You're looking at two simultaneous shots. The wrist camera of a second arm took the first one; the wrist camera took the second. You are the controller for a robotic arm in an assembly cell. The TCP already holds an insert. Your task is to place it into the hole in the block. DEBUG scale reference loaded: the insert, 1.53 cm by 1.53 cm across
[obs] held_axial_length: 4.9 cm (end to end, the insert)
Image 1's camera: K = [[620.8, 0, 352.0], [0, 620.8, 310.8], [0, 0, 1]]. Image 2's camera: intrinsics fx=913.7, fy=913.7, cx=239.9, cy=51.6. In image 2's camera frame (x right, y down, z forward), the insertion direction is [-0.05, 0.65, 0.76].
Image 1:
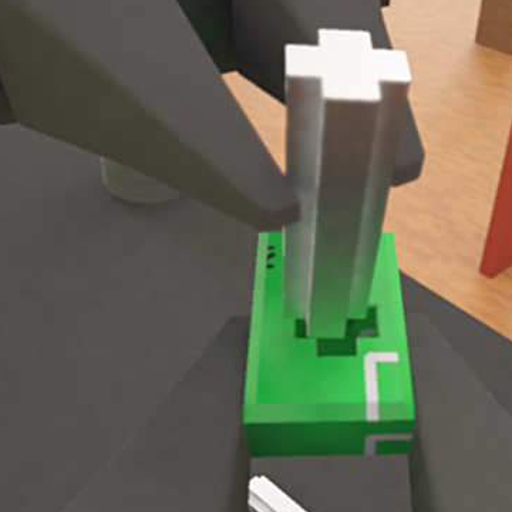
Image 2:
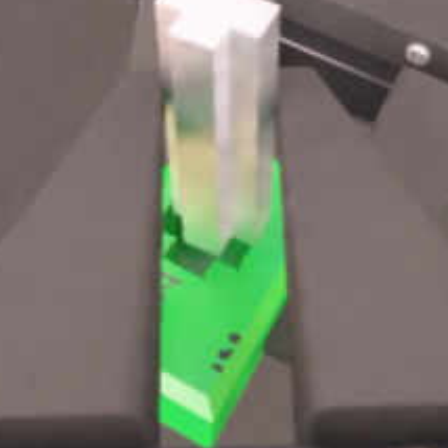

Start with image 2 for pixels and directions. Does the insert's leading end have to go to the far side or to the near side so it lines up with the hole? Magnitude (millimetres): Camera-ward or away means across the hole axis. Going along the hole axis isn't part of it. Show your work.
Image 2: leading end at (222, 214), hole at (206, 229)
Image 1: leading end at (323, 304), hole at (336, 321)
Let g be the gap along the axis, d the offset away from image 2's camera, and s the offset to the right in image 2
s ≈ 2.5 mm
In image 2 it looks 2.7 mm out along the axis: 0.49 g + 0.87 d - 0.01 s = 2.7
In image 1 it looks 3.1 mm out along the axis: 0.62 g - 0.69 d - 0.36 s = 3.1
Solving: g = 6.1 mm, d = -0.3 mm
So: 0.3 mm to the far side
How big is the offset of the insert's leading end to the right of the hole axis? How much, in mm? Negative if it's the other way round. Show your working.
Leading end at (222, 214), hole at (206, 229)
Gap along the axis ≈ 6.1 mm
Pushed straight in, it lands at (220, 231)
Its miss has a component of 14.1 px right
Scale that way ≈ 5.67 px/mm
Offset = 14.1 / 5.67 = 2.5 mm
So: 2.5
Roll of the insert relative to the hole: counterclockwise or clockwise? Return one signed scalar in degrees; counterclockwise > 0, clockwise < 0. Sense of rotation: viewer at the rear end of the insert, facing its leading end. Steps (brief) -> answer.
Across its leading end, its midline runs from (182, 197) to (262, 230)
Matched to the hole, that would run from (183, 196) to (261, 232)
So it's rolled about 2° counterclockwise
So: 2
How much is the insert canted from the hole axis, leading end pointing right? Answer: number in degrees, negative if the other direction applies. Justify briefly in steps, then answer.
Leading end at (222, 214)
30 mm back along its center line: (219, 99)
If it were straight, that would be at (229, 109)
The difference has a component of 10.9 px left
At about 6.8 px/mm, that's 10.9 / 6.8 = 1.6 mm
Its rear end leans asin(1.6 / 30) = 3° that way, so its leading end points right
So: 3
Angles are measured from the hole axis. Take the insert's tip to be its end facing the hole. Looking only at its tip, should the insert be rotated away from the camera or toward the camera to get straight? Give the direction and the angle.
Away from the camera, 4°
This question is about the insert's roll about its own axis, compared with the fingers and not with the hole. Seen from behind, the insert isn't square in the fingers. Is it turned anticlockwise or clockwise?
clockwise
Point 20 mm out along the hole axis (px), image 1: (336, 248)
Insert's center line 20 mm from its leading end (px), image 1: (331, 228)
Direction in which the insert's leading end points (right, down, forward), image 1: [-0.10, 0.61, 0.79]
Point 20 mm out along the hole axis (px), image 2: (210, 167)
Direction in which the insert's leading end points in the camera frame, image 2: [0.00, 0.69, 0.72]
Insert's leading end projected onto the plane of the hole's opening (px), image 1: (324, 324)
